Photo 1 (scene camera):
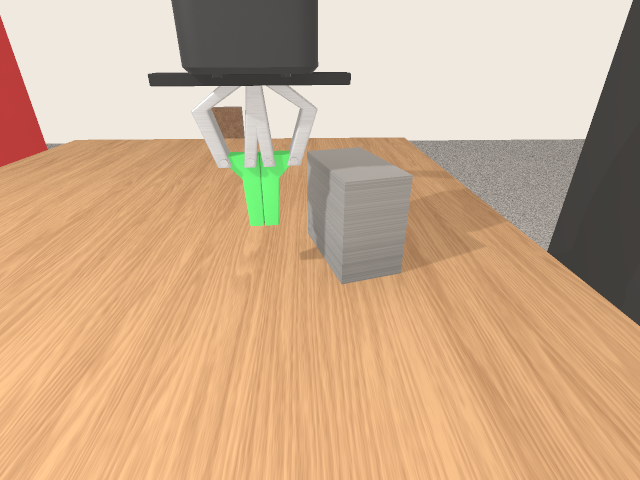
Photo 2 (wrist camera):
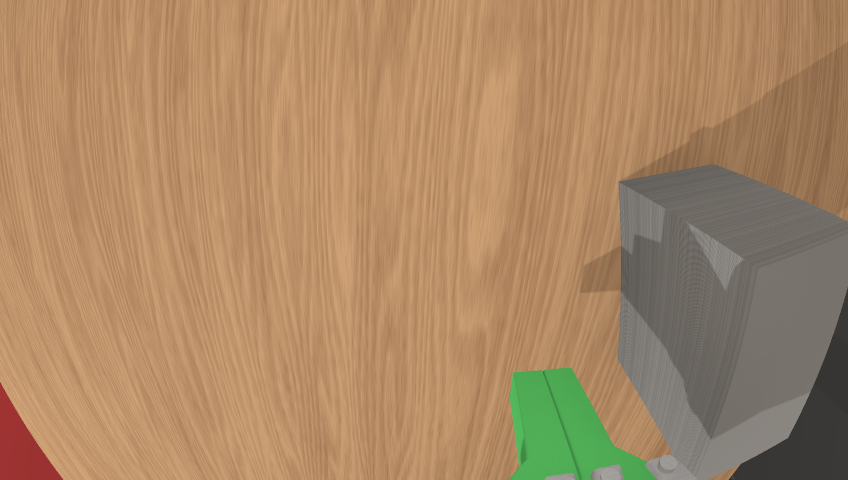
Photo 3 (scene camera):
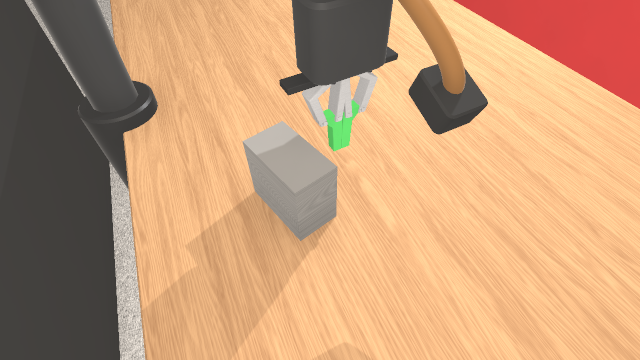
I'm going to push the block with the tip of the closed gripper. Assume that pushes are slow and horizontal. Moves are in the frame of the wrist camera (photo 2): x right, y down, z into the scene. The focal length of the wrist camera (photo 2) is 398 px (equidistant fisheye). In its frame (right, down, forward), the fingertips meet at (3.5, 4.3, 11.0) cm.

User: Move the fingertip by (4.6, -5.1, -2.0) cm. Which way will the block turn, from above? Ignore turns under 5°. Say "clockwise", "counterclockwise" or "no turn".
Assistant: clockwise
